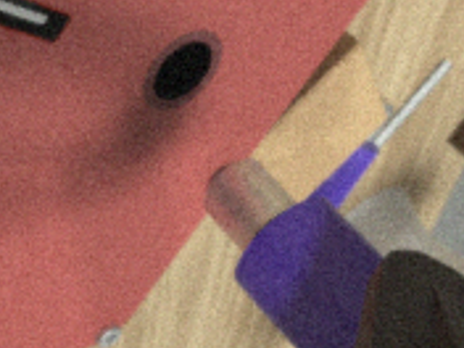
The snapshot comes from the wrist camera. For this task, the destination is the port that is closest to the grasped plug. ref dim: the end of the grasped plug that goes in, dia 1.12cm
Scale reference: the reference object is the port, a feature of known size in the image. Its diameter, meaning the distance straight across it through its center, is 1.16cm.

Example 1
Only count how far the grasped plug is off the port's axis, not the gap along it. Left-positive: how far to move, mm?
-6.9 mm

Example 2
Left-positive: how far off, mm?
6.9 mm

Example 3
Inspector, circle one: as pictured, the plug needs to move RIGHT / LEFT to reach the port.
Right

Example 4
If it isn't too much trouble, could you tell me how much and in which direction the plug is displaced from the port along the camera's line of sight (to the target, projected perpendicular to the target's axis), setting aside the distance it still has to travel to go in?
4.5 mm away from the camera

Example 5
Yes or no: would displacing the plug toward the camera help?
Yes

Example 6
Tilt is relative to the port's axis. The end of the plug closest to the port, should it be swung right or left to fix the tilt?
It should be swung left.
